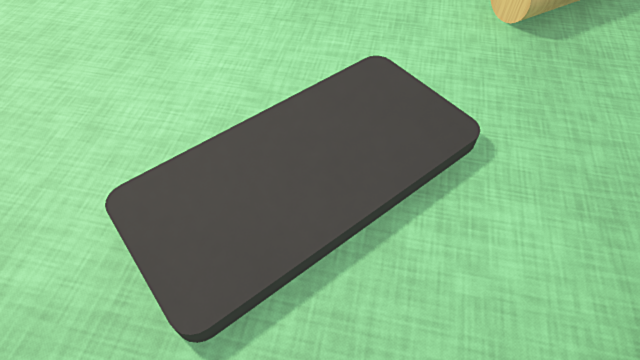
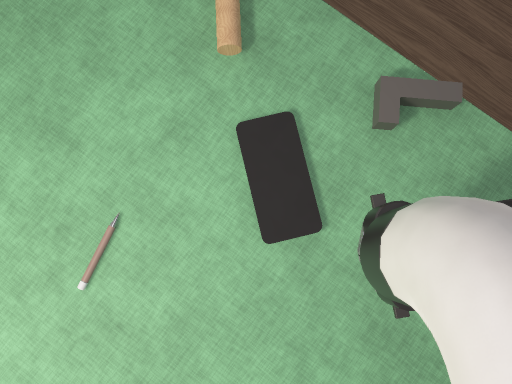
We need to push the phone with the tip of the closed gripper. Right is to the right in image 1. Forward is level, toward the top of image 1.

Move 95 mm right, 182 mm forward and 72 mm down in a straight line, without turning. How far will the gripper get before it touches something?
All the way
